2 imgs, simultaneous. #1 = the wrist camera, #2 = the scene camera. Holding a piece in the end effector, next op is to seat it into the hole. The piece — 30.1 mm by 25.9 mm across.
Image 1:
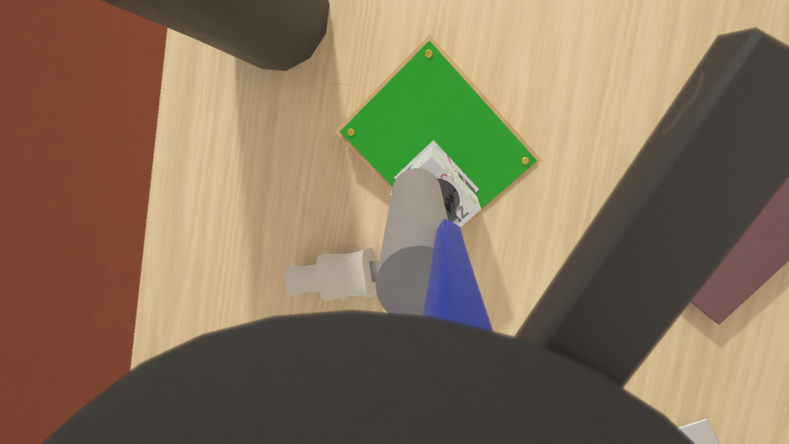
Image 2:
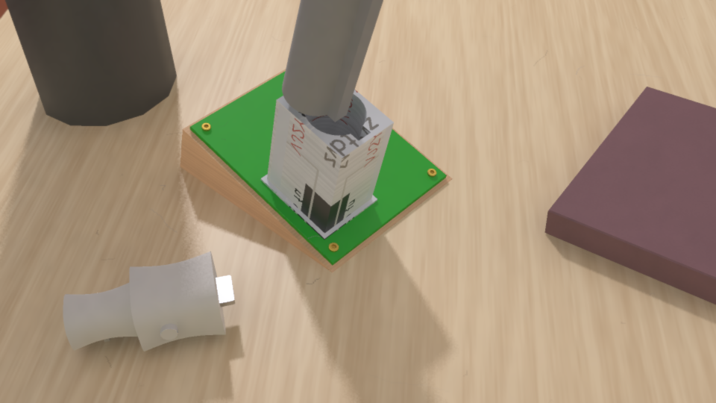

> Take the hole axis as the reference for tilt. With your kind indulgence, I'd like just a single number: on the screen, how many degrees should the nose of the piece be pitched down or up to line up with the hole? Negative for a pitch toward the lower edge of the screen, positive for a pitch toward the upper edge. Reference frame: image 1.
-2°
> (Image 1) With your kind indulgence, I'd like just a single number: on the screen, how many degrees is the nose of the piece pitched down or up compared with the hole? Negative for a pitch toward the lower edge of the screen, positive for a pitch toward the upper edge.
+2°
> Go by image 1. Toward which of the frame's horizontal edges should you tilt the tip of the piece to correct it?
Toward the bottom edge
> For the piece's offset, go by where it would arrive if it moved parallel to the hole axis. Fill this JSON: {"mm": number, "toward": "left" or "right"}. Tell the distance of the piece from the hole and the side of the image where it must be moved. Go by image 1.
{"mm": 10.0, "toward": "right"}
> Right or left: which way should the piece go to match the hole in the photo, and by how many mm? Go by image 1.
Right, 10.0 mm
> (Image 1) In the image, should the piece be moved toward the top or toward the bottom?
Bottom
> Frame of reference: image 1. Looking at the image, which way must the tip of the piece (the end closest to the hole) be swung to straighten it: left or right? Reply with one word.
right
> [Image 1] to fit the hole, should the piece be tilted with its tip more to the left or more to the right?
right
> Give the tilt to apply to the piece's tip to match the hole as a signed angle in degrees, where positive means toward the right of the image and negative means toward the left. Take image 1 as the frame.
+3°
